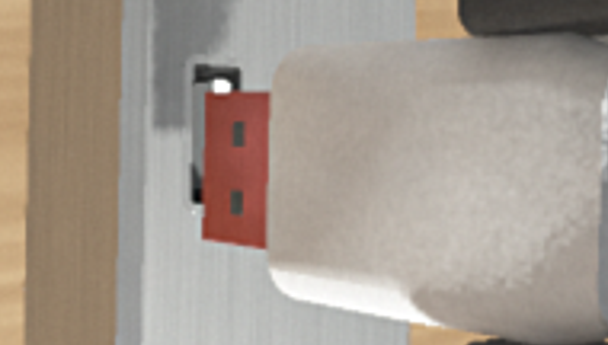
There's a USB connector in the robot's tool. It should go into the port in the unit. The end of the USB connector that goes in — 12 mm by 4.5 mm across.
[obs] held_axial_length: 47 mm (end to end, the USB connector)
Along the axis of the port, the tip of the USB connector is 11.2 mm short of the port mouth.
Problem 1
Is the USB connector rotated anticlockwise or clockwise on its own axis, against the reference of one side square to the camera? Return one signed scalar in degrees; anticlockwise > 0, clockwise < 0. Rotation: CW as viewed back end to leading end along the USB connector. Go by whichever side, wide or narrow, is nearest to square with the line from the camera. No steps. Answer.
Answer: 3.2
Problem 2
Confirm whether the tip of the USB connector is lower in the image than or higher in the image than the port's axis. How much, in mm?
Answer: lower, 3 mm
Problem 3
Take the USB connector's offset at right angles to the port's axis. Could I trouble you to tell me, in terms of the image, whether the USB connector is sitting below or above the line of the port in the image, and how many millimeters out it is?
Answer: Below, 3 mm
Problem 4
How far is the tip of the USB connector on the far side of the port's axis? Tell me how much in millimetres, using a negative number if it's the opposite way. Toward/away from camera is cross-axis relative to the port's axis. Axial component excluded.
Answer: -5
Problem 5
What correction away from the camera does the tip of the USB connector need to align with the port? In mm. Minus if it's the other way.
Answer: 5
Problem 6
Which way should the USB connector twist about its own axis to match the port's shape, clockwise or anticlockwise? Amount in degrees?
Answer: clockwise, 1.4 degrees
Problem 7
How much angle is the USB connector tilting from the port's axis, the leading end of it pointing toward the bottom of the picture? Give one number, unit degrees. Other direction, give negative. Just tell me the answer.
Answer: -3.0
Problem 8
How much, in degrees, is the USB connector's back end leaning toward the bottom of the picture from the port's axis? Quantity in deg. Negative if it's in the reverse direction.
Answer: 3.0
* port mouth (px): (216, 134)
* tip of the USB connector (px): (227, 166)
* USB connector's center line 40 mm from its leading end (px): (556, 190)
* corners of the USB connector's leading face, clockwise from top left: (203, 90), (253, 92), (249, 239), (200, 240)
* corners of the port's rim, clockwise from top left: (192, 63), (241, 67), (238, 204), (190, 203)
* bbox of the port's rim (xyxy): [190, 63, 241, 204]
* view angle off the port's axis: 28.8 degrees
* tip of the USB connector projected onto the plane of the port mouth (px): (162, 168)
